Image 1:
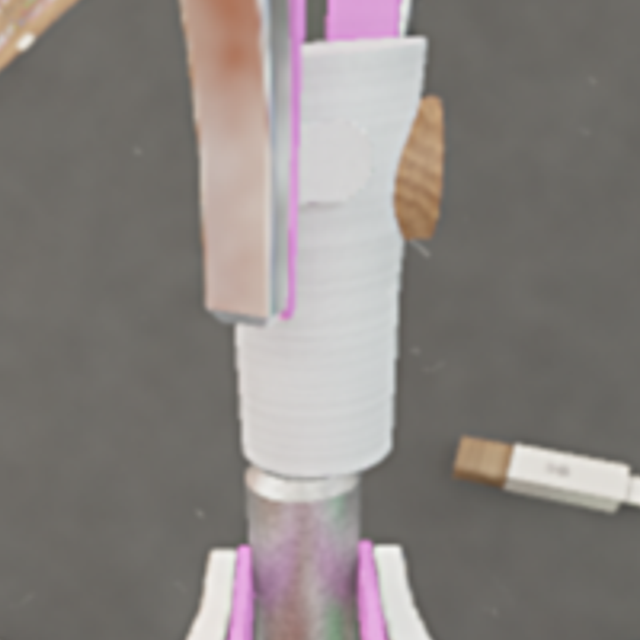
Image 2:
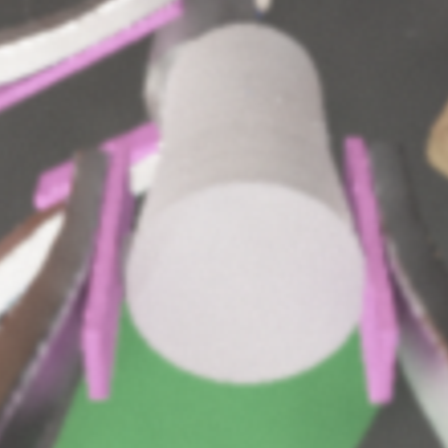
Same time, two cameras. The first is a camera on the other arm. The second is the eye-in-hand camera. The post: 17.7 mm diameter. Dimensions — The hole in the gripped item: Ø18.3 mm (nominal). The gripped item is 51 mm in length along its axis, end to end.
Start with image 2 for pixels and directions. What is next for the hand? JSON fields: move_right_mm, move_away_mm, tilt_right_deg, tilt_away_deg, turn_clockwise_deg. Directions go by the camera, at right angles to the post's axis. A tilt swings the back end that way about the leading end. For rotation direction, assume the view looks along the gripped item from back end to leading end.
{"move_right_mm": -5.8, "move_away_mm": 0.5, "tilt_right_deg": 0, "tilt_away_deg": 0, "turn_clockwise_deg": 0}
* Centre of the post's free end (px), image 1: [302, 461]
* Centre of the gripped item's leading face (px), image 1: [316, 445]
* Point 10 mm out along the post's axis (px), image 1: [301, 398]
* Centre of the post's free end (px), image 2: [203, 100]
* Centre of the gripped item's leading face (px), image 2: [242, 98]
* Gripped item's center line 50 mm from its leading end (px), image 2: [244, 283]
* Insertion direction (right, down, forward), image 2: [0.08, -0.59, 0.80]
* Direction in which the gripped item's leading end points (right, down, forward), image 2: [0.08, -0.59, 0.81]
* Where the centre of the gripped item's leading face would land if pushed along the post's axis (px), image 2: [242, 97]
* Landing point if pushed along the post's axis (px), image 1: [316, 446]
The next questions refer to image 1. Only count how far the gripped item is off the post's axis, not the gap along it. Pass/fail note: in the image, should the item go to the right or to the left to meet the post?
To the left
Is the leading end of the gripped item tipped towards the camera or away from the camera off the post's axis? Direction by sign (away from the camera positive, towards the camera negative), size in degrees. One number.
0
